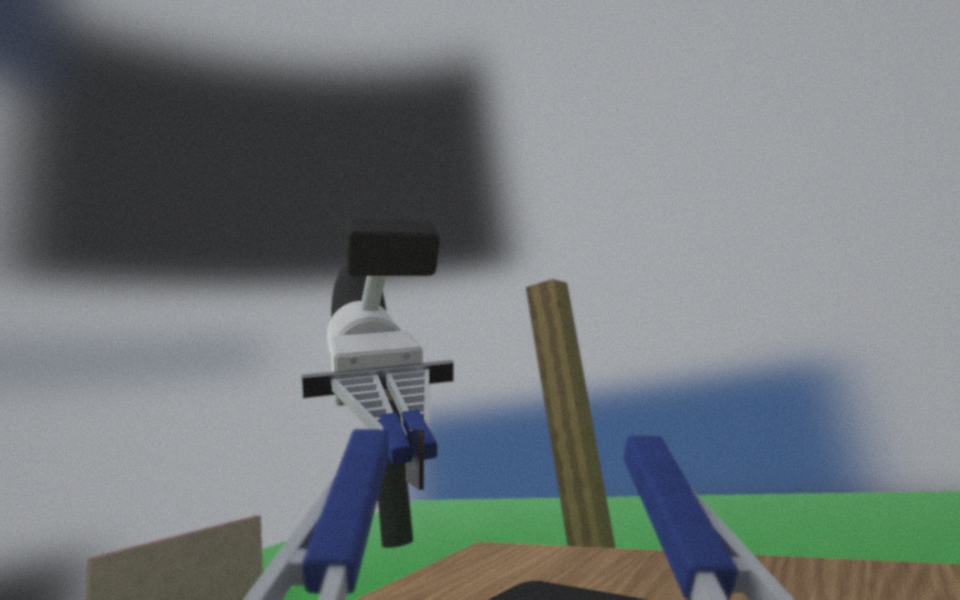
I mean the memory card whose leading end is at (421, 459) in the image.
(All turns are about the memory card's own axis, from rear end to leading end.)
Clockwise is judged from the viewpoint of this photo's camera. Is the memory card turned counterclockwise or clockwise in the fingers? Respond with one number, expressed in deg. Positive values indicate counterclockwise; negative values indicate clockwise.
-5.8

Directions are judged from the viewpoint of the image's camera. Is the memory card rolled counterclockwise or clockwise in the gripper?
Clockwise

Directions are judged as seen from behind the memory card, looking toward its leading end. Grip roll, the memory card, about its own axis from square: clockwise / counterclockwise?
Counterclockwise

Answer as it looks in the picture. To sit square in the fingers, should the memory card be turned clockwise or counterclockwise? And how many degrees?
5.8° counterclockwise
